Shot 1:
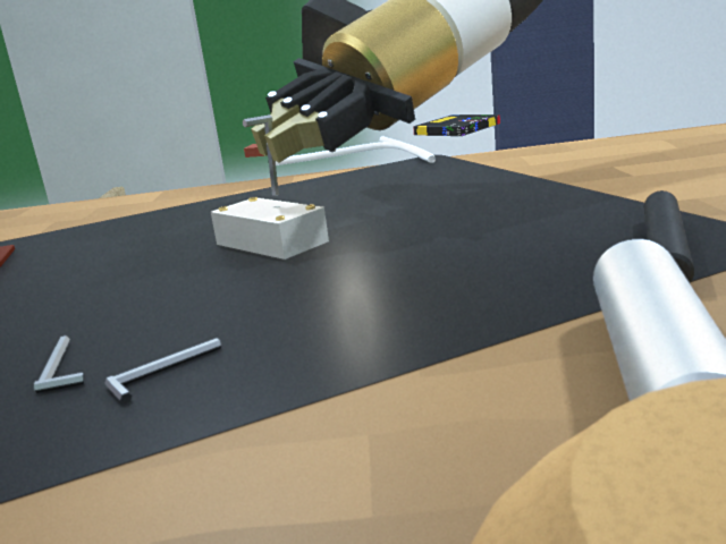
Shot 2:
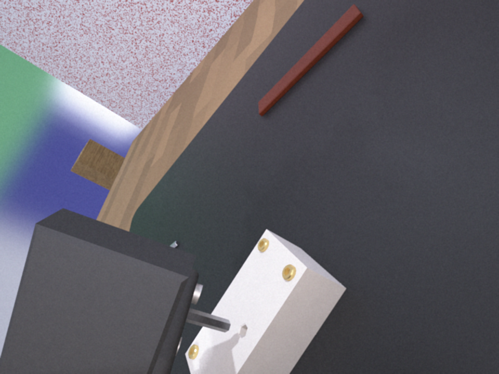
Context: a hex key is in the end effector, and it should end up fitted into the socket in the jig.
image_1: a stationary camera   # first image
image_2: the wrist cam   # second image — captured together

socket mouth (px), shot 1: (276, 206)
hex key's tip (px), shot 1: (275, 194)
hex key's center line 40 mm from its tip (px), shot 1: (268, 125)
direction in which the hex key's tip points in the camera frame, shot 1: [0.06, 0.93, 0.35]
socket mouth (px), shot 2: (242, 330)
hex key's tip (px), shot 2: (227, 326)
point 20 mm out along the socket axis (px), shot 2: (196, 314)
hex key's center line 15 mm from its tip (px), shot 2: (191, 315)
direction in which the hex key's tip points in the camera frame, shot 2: [0.78, 0.42, 0.47]
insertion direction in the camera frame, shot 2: [0.76, 0.47, 0.45]
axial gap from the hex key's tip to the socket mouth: 7.1 mm
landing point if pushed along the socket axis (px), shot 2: (243, 332)
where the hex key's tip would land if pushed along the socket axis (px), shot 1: (277, 206)

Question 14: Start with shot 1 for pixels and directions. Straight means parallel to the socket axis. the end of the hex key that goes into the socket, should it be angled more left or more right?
right

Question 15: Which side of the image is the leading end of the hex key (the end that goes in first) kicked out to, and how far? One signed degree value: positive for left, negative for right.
3°

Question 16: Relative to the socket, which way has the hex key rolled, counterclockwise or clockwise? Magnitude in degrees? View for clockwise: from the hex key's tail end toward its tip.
Can't tell exactly from this view: somewhere between 11° clockwise and 17° counterclockwise. I'd look again from closer, or from another side.

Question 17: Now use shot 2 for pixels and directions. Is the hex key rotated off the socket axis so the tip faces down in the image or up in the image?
up

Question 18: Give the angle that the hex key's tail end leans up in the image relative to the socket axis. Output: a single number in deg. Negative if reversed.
-3
